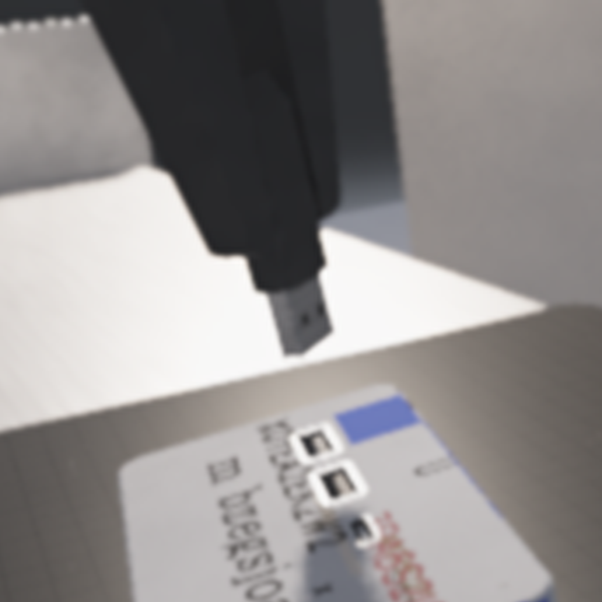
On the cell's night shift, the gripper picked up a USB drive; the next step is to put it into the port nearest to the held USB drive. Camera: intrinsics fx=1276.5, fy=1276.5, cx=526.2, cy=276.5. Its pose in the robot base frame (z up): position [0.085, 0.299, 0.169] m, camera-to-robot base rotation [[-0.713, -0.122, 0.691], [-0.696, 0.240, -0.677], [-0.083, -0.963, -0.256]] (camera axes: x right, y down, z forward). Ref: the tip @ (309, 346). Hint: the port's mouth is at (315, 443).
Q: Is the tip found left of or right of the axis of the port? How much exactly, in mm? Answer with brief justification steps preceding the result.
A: Tip at (309, 346), port at (315, 443)
Gap along the axis ≈ 17.3 mm
Pushed straight in, it lands at (333, 437)
Its miss has a component of 18.5 px right
Scale that way ≈ 5.8 px/mm
Offset = 18.5 / 5.8 = 3.2 mm
Answer: 3.2 mm right

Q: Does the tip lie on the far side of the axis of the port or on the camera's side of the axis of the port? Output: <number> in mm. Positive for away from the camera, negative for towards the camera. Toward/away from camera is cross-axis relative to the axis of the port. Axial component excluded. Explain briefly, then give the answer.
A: Tip at (309, 346), port at (315, 443)
Gap along the axis ≈ 17.3 mm
Pushed straight in, it lands at (333, 437)
Its miss has a component of 1.0 px away from the camera
Scale that way ≈ 2.12 px/mm
Offset = 1.0 / 2.12 = 0.5 mm
Answer: 0.5

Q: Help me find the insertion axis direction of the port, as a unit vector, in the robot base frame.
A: [-0.05, -0.10, -0.99]

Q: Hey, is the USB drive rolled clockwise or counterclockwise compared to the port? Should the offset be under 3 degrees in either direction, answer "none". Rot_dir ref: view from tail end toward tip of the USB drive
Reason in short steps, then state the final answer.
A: Across its tip, its midline runs from (298, 347) to (321, 345)
Matched to the port, that would run from (297, 350) to (322, 343)
So it's rolled about 40° clockwise
Answer: clockwise

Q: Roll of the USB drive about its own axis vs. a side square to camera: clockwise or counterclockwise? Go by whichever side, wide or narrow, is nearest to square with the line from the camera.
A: clockwise

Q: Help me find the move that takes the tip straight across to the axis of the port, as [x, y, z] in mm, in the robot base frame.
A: [1.3, 2.9, -0.4]

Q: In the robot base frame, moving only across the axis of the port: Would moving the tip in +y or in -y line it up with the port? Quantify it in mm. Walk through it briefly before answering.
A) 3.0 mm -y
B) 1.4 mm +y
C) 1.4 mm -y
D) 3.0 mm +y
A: Move right ≈ -3.2 mm, along [-0.52, -0.85, 0.11]
Move away from the camera ≈ -0.5 mm, along [0.85, -0.52, 0.01]
y: -3.2 × -0.85 + -0.5 × -0.52 = 3.0 mm
Answer: D

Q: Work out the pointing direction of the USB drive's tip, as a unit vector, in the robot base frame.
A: [-0.08, -0.09, -0.99]

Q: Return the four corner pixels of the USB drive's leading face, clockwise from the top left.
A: (280, 360), (315, 335), (337, 333), (303, 358)

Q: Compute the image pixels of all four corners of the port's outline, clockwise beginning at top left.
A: (295, 435), (323, 427), (337, 451), (307, 460)

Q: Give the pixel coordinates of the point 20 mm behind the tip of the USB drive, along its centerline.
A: (280, 235)

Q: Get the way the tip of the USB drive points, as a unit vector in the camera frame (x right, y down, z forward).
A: [0.20, 0.95, 0.26]

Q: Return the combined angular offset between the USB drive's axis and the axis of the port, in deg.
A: 2
